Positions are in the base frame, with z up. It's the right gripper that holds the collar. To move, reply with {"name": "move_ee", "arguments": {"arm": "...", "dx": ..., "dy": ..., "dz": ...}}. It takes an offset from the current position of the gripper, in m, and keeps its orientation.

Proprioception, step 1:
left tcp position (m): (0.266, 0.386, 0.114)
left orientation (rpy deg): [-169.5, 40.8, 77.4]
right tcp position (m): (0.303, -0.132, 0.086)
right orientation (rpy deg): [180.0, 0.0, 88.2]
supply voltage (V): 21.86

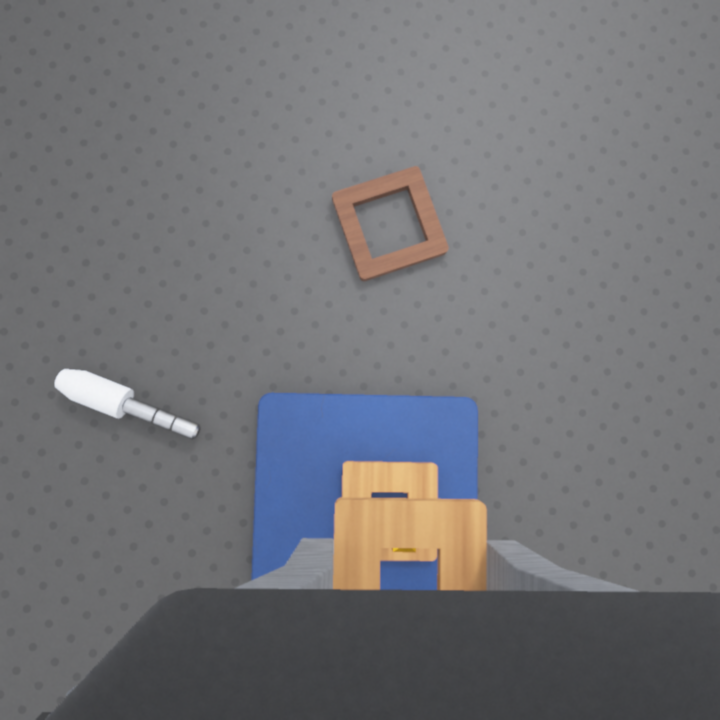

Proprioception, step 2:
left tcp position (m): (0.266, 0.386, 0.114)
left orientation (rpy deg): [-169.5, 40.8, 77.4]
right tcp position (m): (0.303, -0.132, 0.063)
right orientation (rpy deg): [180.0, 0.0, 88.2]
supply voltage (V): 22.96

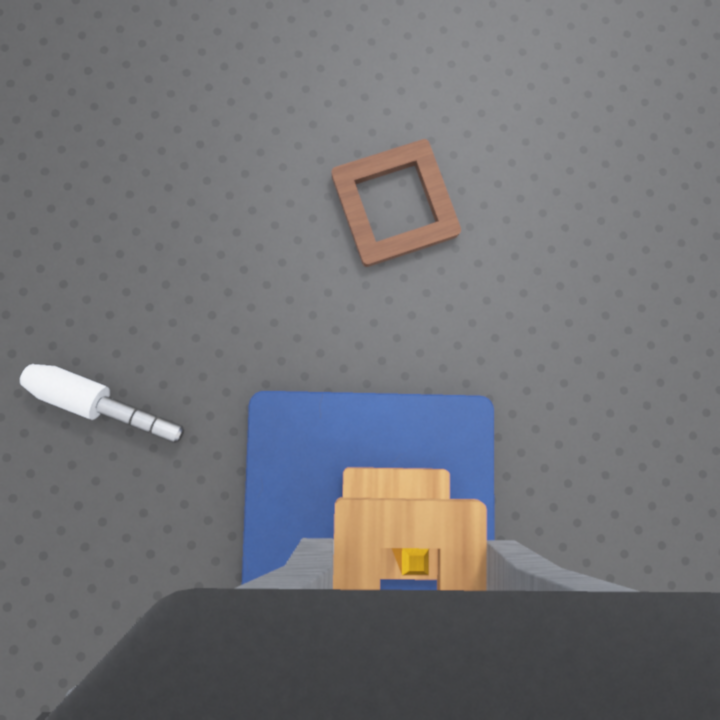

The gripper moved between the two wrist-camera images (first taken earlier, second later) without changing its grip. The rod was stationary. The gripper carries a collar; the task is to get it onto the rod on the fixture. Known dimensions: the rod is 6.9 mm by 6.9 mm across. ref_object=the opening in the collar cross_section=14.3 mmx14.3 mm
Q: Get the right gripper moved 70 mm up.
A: {"name": "move_ee", "arguments": {"arm": "right", "dx": 0.000, "dy": 0.000, "dz": 0.070}}
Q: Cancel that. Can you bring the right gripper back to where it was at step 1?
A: {"name": "move_ee", "arguments": {"arm": "right", "dx": 0.000, "dy": 0.000, "dz": 0.023}}
